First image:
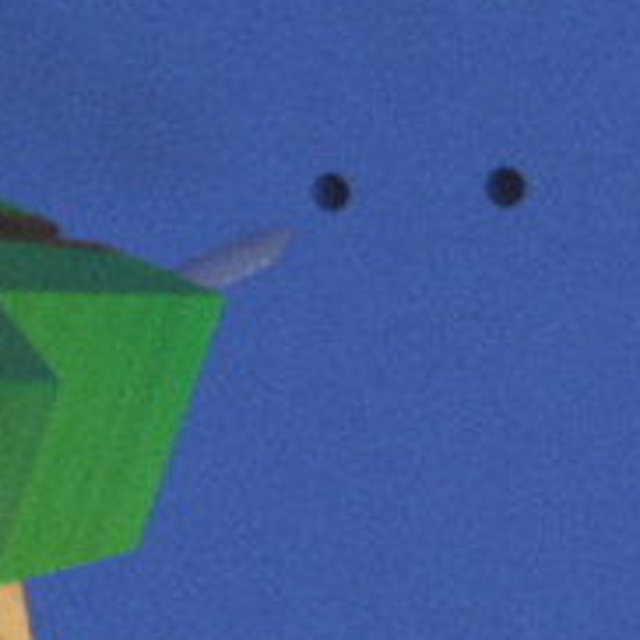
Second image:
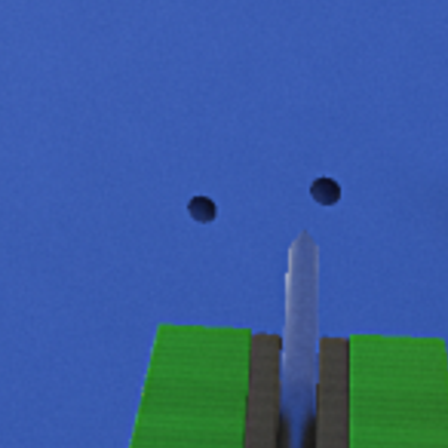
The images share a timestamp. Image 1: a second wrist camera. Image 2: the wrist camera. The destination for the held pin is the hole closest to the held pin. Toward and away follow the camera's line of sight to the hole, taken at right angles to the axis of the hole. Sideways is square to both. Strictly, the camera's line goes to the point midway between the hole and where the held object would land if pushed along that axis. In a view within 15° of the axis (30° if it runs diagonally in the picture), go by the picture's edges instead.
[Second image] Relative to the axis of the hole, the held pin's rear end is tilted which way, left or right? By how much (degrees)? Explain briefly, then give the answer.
Tip at (304, 231)
30 mm back along its center line: (296, 431)
If it were straight, that would be at (193, 424)
The difference has a component of 93.2 px right
At about 14.69 px/mm, that's 93.2 / 14.69 = 6.3 mm
Its rear end leans asin(6.3 / 30) = 12° that way, so its tip points left
So: Right, 12 degrees
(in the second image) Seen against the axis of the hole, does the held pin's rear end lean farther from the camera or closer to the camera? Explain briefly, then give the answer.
Tip at (304, 231)
30 mm back along its center line: (296, 431)
If it were straight, that would be at (193, 424)
The difference has a component of 39.1 px closer to the camera
At about 11.56 px/mm, that's 39.1 / 11.56 = 3.4 mm
Its rear end leans asin(3.4 / 30) = 7° that way, so its tip points farther from the camera
So: Closer
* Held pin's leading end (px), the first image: (289, 232)
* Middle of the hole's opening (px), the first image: (330, 192)
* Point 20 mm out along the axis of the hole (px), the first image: (245, 280)
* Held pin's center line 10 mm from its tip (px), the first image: (210, 269)
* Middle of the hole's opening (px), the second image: (325, 191)
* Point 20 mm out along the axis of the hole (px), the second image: (265, 296)
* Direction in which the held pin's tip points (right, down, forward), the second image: [0.09, -0.36, 0.93]
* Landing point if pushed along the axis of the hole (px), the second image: (329, 188)
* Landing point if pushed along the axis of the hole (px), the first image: (325, 196)
